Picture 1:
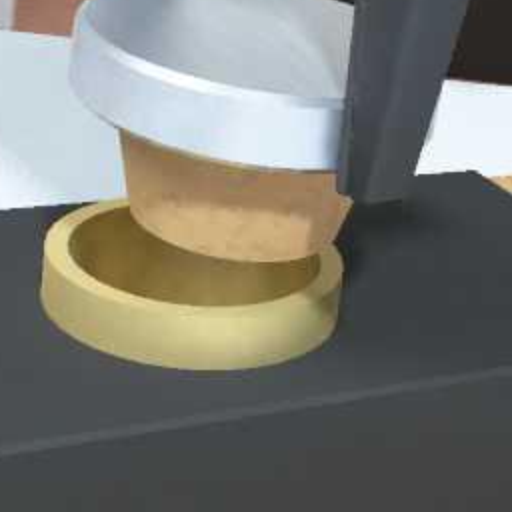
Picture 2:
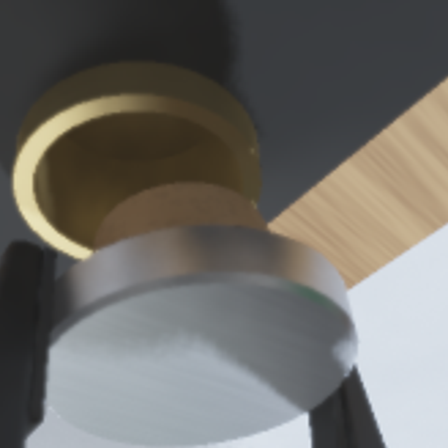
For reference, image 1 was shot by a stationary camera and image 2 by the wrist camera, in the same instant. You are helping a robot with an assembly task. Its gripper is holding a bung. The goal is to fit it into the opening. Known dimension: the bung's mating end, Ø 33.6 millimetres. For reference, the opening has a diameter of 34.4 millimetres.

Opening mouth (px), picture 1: (195, 250)
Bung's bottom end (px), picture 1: (233, 214)
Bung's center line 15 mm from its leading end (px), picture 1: (250, 107)
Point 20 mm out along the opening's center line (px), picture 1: (209, 111)
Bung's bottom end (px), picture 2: (180, 242)
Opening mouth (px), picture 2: (138, 192)
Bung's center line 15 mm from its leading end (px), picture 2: (189, 319)
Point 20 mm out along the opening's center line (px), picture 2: (139, 291)
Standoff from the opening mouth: 8.1 mm
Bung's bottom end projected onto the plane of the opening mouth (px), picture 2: (178, 204)
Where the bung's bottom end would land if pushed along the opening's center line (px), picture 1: (227, 271)
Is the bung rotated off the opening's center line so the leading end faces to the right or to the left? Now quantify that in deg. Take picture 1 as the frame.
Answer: 3° left
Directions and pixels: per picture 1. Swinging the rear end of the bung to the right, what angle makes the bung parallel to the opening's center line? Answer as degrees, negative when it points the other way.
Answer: -3
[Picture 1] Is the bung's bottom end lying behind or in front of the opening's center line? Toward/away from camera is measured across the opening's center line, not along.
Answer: In front
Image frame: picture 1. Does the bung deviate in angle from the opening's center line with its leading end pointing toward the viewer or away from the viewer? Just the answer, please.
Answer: Away
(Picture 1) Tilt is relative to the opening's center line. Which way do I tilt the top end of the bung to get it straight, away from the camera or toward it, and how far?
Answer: Away from the camera, 2 degrees
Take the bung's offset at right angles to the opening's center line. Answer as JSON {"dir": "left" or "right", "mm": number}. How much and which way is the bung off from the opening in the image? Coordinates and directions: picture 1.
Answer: {"dir": "right", "mm": 4.5}
